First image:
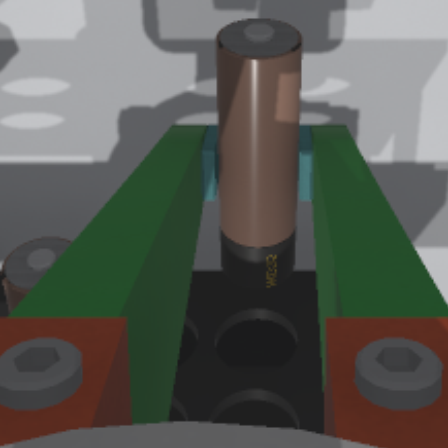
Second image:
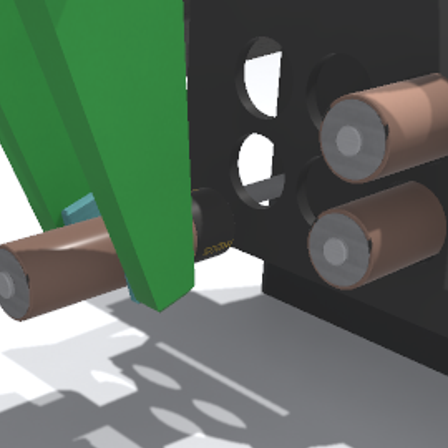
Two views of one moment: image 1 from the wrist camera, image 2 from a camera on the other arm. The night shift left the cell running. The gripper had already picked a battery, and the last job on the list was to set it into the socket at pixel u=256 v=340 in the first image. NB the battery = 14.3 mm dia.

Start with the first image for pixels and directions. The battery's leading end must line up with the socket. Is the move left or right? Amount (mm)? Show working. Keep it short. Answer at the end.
Tip at [257, 263], socket at [256, 340]
Gap along the axis ≈ 12.1 mm
Pushed straight in, it lands at [258, 308]
Its miss has a component of 3.1 px right
Scale that way ≈ 5.11 px/mm
Offset = 3.1 / 5.11 = 0.6 mm
Answer: Left, 0.6 mm
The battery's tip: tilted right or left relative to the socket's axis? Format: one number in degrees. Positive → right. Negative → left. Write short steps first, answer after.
Tip at [257, 263]
50 mm back along its center line: [259, 36]
If it were straight, that would be at [253, 36]
The difference has a component of 5.6 px right
At about 6.1 px/mm, that's 5.6 / 6.1 = 0.9 mm
Its tail end leans asin(0.9 / 50) = 1° that way, so its tip points left
Answer: -1
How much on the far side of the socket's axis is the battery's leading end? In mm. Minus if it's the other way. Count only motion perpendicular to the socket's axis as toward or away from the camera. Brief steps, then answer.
The first image: tip at [257, 263], socket at [256, 340]
The second image: tip at [211, 221], socket at [256, 171]
Let g be the gap along the axis, d the offset away from the first image's camera, and s the offset to the right in the first image
s ≈ 0.6 mm
In the first image it looks 14.1 mm out along the axis: 0.66 g + 0.75 d = 14.1
In the second image it looks 7.2 mm across the axis (down is positive): 0.92 d - 0.4 s = 7.2
Solving: g = 12.2 mm, d = 8.1 mm
Answer: 8.1
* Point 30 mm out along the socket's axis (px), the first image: [253, 219]
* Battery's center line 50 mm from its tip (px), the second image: [8, 284]
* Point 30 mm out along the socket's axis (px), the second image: [148, 203]
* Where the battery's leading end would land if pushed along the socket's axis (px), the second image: [252, 208]
